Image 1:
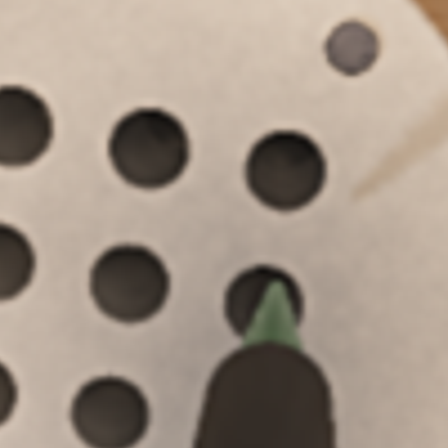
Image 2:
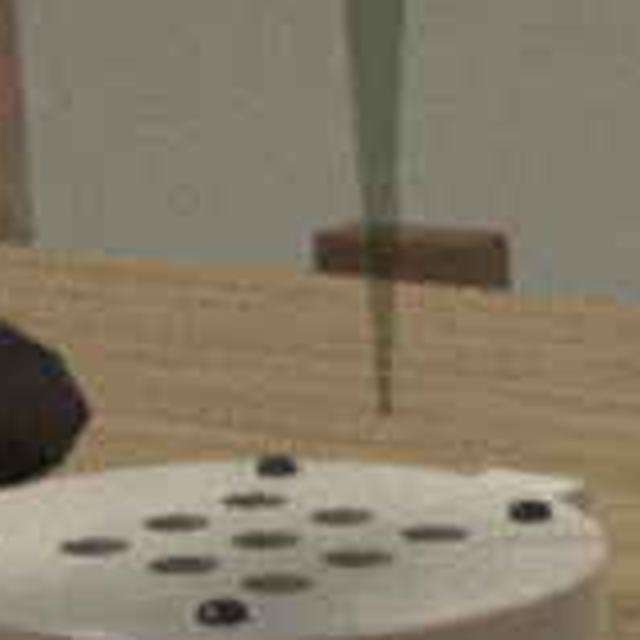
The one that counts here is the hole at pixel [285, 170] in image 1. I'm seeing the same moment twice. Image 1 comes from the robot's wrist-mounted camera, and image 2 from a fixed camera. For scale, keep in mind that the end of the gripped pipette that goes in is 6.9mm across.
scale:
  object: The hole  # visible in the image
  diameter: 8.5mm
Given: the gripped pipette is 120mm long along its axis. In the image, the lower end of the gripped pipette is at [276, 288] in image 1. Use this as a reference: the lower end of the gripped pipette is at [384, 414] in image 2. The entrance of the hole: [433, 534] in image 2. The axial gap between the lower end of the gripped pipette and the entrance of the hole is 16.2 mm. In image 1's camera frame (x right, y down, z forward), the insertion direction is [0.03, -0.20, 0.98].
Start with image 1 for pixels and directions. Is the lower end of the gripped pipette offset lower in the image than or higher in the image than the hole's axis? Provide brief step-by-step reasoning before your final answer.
Tip at [276, 288], hole at [285, 170]
Gap along the axis ≈ 16.2 mm
Pushed straight in, it lands at [278, 263]
Its miss has a component of 93.0 px toward the bottom of the picture
Scale that way ≈ 9.7 px/mm
Offset = 93.0 / 9.7 = 9.6 mm
=> lower
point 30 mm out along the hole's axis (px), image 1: [283, 205]
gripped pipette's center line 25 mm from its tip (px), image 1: [273, 338]
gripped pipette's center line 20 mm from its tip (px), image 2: [380, 237]
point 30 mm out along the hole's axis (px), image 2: [428, 280]
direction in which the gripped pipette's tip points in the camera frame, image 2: [-0.01, 0.93, 0.37]
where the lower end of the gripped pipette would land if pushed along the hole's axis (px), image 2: [388, 551]
